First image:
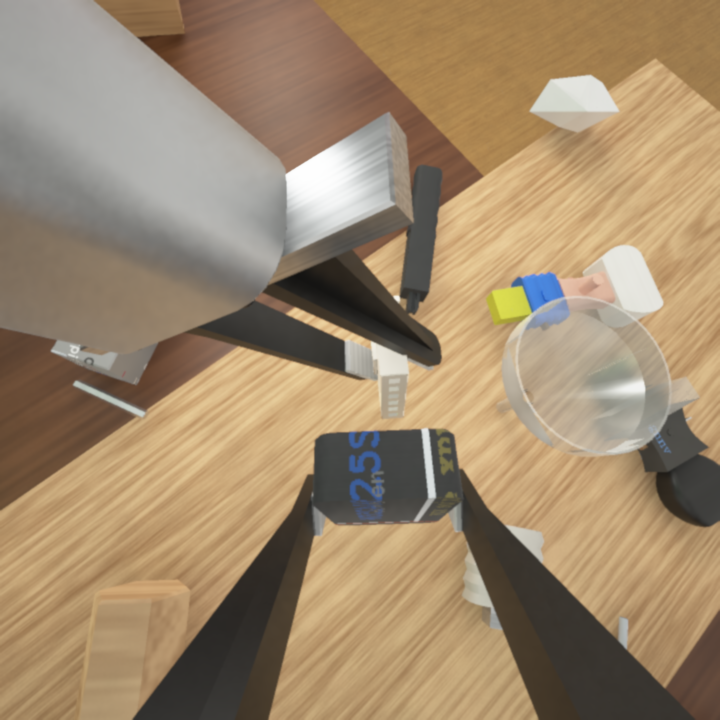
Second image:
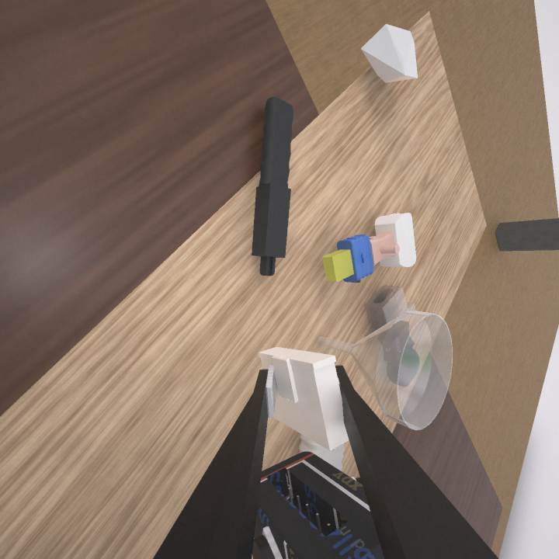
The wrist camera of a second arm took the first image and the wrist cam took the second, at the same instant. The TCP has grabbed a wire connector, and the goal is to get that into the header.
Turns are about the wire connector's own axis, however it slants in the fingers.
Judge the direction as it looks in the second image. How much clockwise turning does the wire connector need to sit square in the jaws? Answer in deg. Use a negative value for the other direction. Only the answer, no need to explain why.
31.5

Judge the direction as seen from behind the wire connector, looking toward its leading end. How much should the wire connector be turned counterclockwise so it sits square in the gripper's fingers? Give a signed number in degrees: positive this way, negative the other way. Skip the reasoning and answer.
-31.5

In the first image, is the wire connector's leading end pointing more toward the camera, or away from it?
toward
